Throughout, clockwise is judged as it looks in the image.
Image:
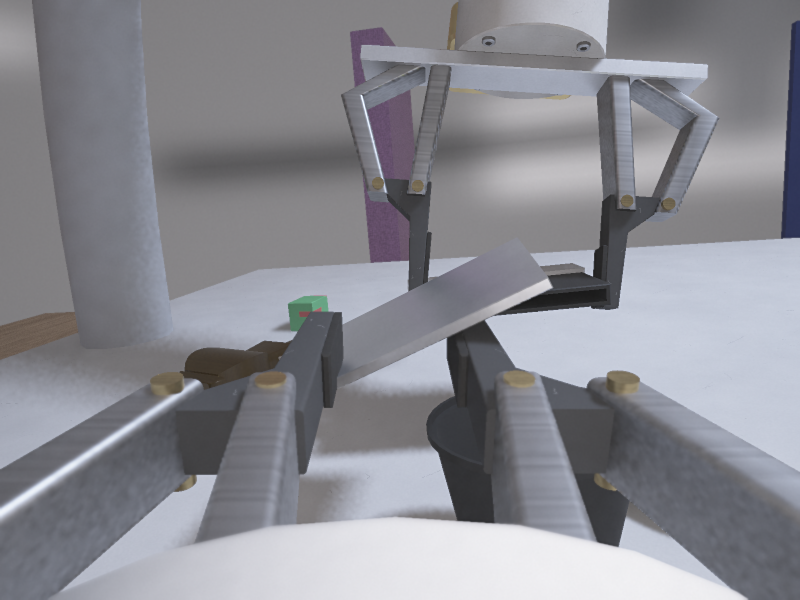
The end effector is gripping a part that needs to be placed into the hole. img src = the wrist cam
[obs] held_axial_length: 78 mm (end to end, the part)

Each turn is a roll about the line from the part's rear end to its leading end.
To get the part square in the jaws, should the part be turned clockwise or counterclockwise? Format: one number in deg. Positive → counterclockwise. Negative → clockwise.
-28
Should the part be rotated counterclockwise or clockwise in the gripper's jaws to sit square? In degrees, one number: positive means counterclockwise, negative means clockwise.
-28
